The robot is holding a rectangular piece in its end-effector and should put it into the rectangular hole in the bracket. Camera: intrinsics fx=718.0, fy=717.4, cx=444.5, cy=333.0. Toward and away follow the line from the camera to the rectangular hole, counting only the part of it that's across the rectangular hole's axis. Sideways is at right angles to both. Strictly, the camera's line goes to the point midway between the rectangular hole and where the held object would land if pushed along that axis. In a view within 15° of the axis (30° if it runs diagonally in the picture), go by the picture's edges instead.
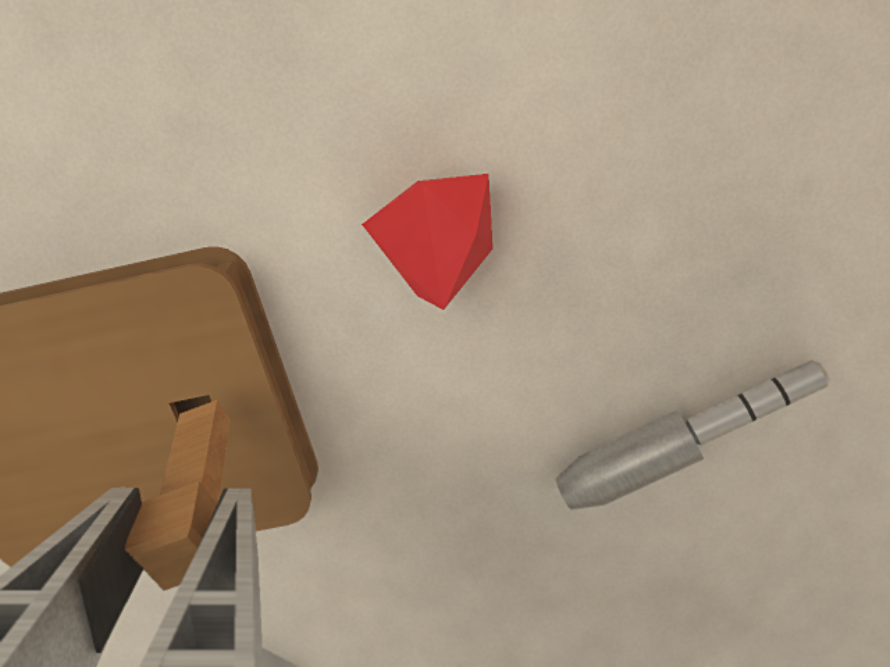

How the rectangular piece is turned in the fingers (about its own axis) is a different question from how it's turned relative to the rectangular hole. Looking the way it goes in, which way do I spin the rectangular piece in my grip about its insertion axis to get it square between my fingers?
Clockwise

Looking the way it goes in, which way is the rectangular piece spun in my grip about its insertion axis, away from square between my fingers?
Counterclockwise

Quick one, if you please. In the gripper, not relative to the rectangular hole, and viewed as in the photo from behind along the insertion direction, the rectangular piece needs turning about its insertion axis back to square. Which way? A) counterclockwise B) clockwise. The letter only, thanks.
B

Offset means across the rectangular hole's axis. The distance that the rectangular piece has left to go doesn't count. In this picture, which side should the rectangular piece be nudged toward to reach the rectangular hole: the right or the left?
It should be nudged toward the left.

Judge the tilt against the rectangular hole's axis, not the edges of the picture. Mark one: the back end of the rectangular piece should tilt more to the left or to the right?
left

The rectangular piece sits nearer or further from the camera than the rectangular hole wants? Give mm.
Nearer, 7.8 mm.

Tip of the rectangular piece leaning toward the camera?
Yes

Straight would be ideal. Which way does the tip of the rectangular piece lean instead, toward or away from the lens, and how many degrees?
Toward the lens, 3°

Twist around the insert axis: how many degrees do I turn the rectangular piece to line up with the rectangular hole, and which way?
7°, clockwise

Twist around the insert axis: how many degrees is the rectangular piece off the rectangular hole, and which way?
7°, counterclockwise
